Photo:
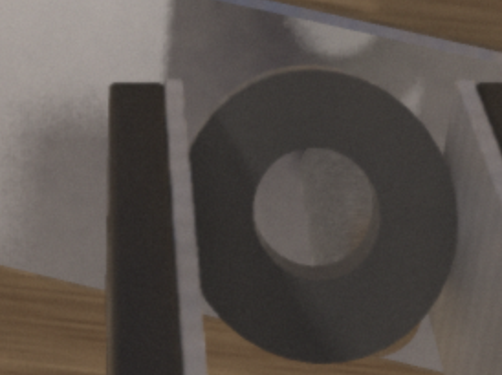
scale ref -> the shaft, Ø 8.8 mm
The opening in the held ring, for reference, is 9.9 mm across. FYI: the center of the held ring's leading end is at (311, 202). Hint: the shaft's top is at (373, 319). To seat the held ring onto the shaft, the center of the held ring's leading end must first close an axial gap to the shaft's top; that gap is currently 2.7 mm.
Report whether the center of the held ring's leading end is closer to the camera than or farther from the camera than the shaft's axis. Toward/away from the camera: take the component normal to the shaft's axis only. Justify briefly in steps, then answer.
Leading end at (311, 202), shaft at (373, 319)
Gap along the axis ≈ 2.7 mm
Pushed straight on, it lands at (309, 188)
Its miss has a component of 140.0 px closer to the camera
Scale that way ≈ 11.69 px/mm
Offset = 140.0 / 11.69 = 12.0 mm
Answer: closer
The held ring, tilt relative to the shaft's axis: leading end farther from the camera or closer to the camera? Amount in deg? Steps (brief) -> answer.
If it were straight, the held ring would be seen about 24° from end-on
It's seen about 10° from end-on
Its rear end leans 24 - 10 = 14° closer to the camera, so its leading end points farther from the camera
Answer: farther, 14°
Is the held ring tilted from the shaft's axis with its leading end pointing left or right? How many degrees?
left, 3°
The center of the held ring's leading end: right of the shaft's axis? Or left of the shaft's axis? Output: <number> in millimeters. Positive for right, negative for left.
-3.1
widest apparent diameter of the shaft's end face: 58 px
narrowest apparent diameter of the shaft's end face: 54 px
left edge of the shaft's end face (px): (345, 324)
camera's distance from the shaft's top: 12.1 cm
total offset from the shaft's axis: 12.4 mm
